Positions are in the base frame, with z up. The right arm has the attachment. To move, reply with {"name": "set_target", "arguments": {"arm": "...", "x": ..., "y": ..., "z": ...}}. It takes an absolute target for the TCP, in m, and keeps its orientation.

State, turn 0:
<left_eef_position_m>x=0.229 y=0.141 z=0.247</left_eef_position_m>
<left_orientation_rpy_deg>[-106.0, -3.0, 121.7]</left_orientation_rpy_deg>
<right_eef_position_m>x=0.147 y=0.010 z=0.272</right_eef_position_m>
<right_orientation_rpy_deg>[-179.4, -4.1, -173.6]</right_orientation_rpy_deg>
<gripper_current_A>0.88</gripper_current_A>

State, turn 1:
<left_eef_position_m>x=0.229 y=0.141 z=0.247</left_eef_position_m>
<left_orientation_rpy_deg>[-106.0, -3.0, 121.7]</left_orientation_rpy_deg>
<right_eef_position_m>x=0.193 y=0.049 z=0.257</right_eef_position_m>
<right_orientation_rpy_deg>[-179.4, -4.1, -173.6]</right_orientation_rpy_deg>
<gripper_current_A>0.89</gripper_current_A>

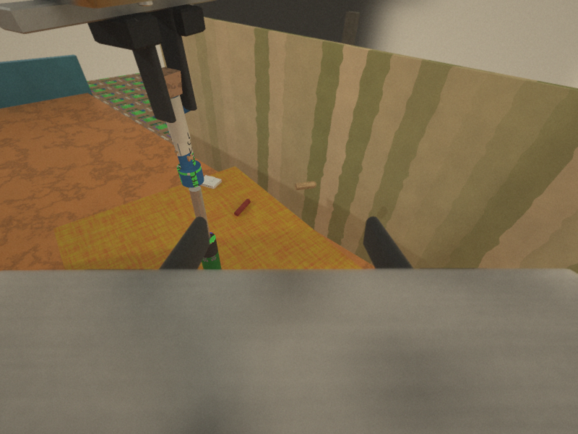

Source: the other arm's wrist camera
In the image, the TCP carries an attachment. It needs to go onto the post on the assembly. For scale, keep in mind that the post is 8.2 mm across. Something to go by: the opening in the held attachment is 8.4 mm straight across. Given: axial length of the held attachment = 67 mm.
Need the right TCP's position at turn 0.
x=0.147 y=0.010 z=0.272
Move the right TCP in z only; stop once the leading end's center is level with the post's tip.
{"name": "set_target", "arguments": {"arm": "right", "x": 0.193, "y": 0.049, "z": 0.248}}
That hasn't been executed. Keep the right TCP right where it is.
{"name": "set_target", "arguments": {"arm": "right", "x": 0.193, "y": 0.049, "z": 0.257}}
